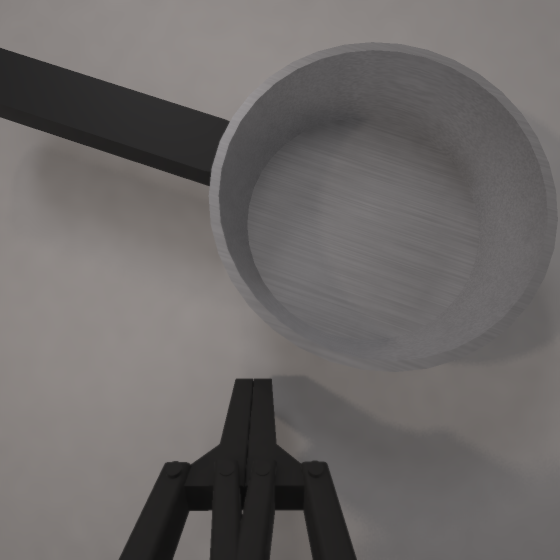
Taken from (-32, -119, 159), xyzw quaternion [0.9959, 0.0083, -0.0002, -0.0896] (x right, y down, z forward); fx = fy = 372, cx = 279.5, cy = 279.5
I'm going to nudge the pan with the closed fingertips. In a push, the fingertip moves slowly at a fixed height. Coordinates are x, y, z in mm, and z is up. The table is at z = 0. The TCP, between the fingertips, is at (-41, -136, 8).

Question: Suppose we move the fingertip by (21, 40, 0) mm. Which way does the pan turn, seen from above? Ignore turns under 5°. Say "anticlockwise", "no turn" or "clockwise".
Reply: no turn

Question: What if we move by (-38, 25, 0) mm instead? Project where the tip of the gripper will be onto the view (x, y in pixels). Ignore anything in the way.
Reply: (162, 324)

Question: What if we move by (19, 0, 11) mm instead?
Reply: (304, 394)
